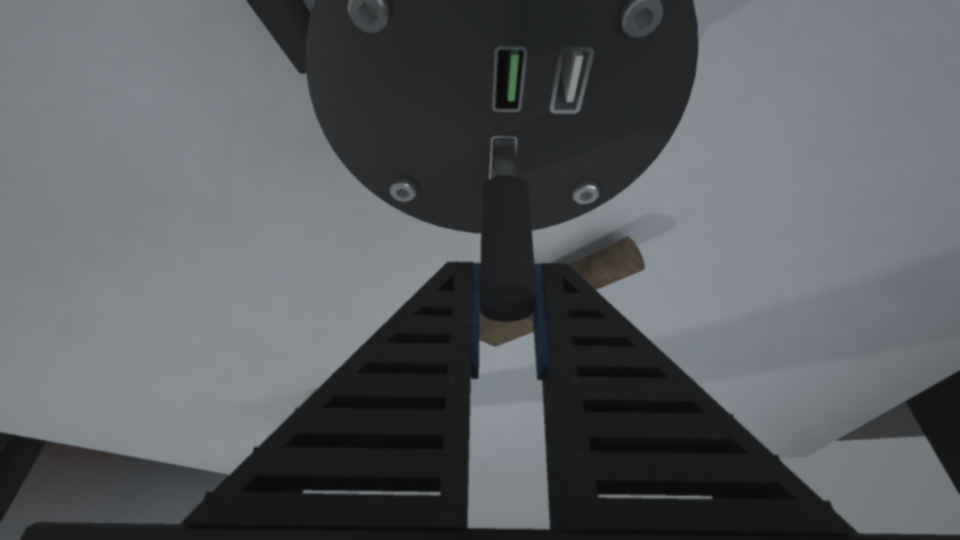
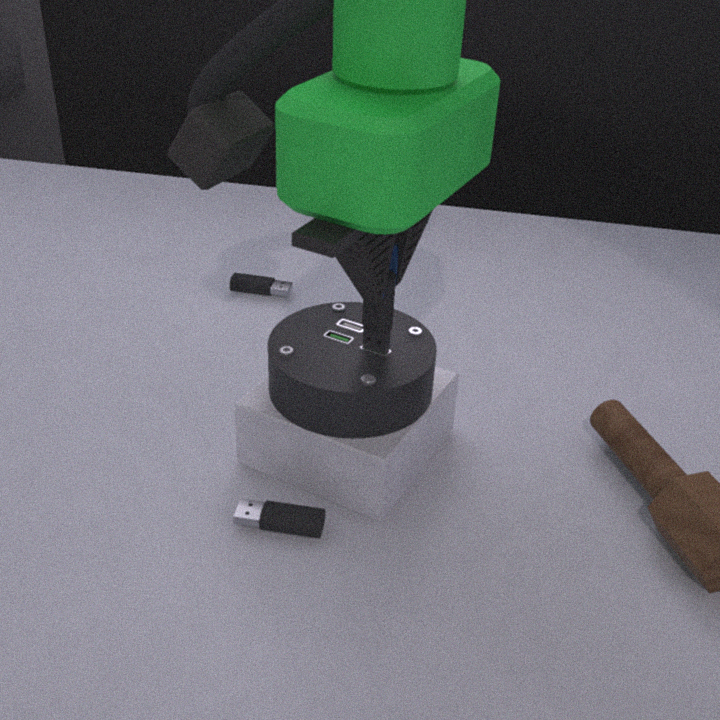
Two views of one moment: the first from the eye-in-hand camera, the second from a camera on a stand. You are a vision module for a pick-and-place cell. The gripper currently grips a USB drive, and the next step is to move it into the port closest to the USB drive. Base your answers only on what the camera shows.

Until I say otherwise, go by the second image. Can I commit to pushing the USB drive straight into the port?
Yes. It's lined up and straight, so slide it straight in.
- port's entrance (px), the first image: (502,160)
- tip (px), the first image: (503,160)
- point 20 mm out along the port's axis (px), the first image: (505,224)
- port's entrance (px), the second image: (375,349)
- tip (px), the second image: (375,348)
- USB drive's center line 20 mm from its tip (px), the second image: (378,311)
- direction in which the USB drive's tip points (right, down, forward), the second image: [-0.04, 0.83, 0.56]
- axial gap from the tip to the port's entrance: 0 mm
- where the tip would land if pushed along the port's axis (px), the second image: (375,348)
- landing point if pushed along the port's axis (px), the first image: (503,160)
